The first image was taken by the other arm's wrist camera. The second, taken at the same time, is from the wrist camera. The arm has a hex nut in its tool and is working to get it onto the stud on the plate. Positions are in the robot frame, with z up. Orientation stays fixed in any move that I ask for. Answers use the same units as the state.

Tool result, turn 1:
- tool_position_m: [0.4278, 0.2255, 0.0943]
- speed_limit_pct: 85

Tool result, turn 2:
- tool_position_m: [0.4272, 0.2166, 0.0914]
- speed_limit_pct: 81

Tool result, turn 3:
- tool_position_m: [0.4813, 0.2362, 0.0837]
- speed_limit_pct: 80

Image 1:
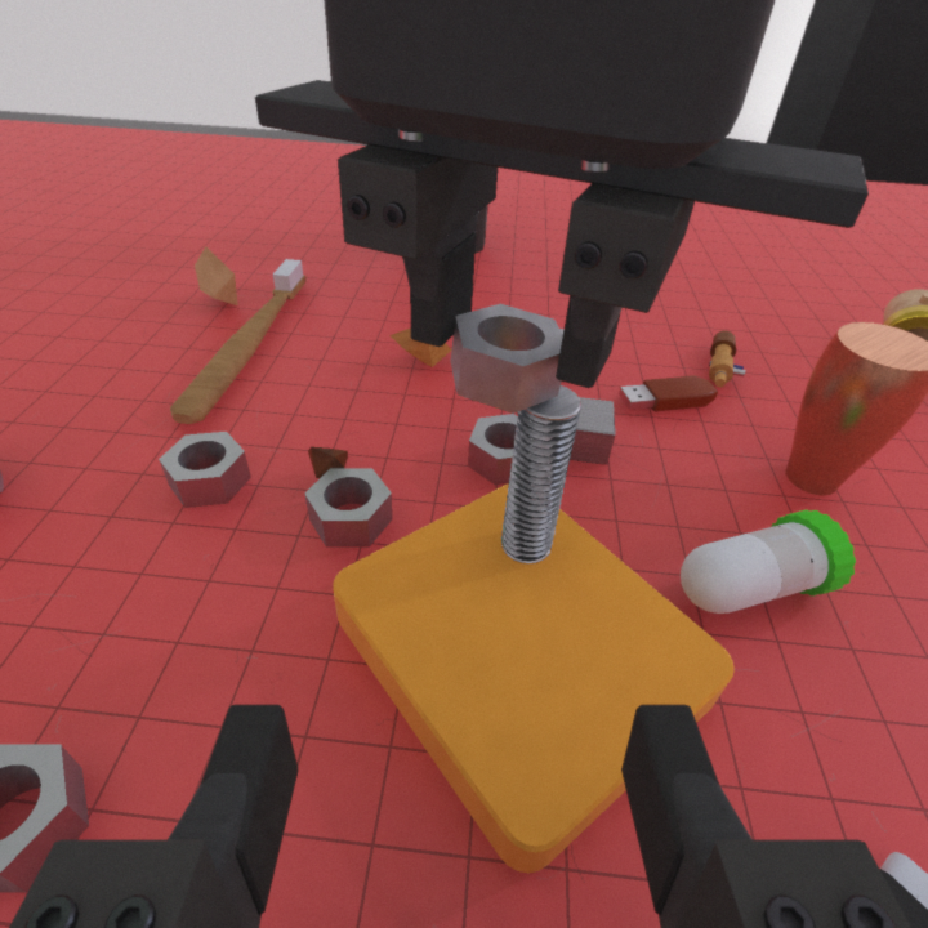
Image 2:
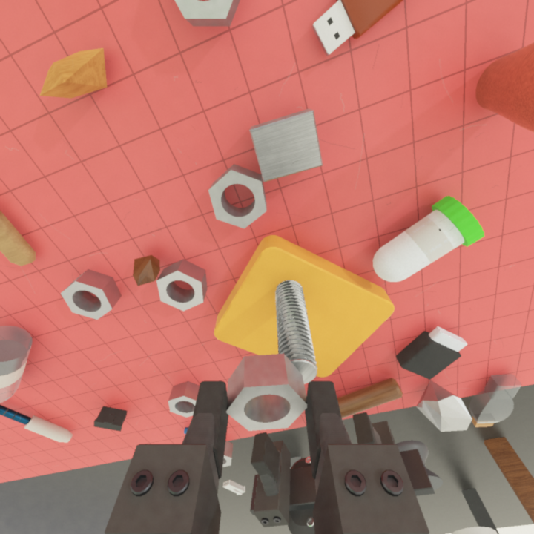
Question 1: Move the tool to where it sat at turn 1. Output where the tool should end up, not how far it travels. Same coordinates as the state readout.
[0.4278, 0.2255, 0.0943]

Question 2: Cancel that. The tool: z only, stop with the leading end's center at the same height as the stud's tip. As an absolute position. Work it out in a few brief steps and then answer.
Now at [0.4813, 0.2362, 0.0837]
Move by [0.0000, 0.0000, -0.0017]
x: 0.4813 + 0.0000 = 0.4813
y: 0.2362 + 0.0000 = 0.2362
z: 0.0837 - 0.0017 = 0.0820
Final answer: [0.4813, 0.2362, 0.0820]
